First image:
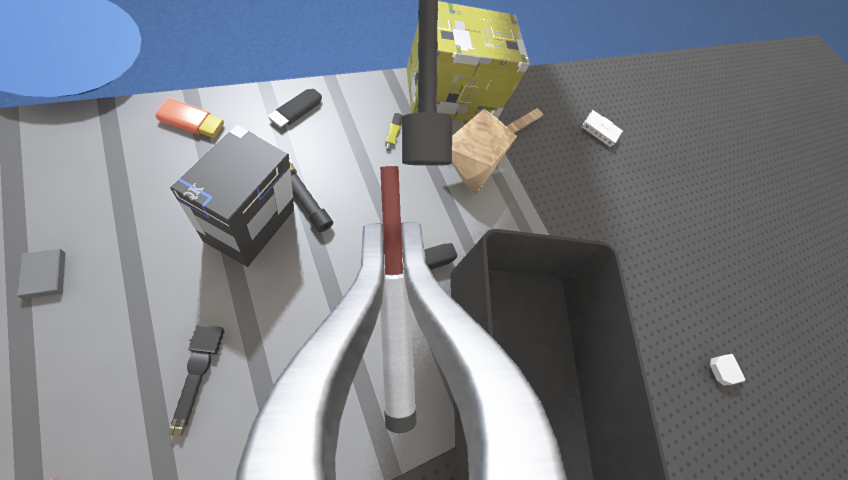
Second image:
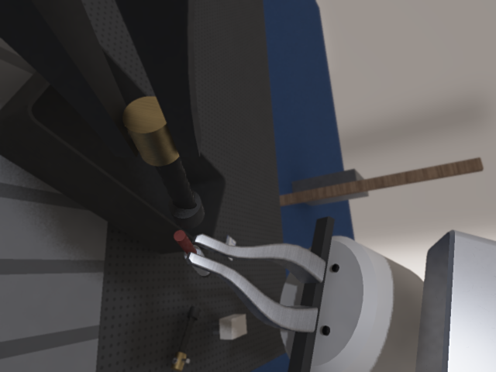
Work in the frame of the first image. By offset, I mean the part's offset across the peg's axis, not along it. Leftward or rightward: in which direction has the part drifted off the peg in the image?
Rightward
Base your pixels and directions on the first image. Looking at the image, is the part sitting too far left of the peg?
No
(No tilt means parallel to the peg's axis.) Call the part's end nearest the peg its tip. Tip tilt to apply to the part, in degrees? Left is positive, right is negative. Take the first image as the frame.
-3°
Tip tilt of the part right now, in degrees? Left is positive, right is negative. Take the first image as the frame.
+3°
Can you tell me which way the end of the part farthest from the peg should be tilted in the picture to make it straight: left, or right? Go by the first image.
Left
